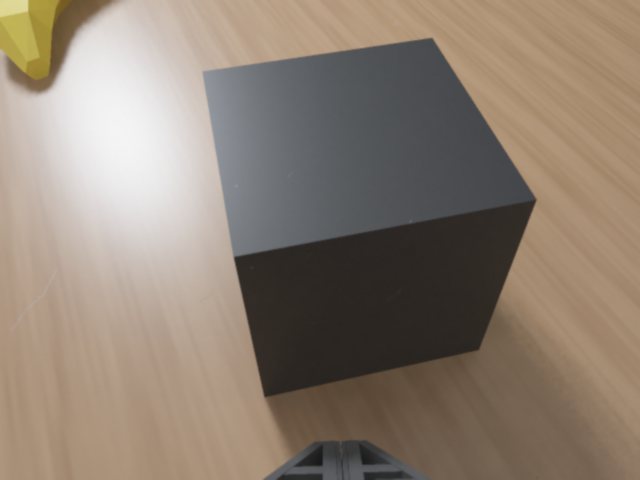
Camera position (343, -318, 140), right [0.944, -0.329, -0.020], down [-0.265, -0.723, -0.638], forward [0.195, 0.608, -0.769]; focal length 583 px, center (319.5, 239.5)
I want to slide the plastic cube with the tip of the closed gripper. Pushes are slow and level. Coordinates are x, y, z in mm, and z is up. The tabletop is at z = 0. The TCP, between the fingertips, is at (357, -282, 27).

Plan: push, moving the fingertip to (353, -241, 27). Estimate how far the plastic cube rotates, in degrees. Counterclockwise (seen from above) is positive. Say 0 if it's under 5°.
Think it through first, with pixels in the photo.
The push goes from (340, 460) to (264, 299).
In the photo, it goes mostly up.
The center of mass is at (347, 218). Projected to the push's height, it's at (347, 223).
The push's line passes left of the center of mass.
Pushing up, left of the center of mass, turns it clockwise.
Answer: -15
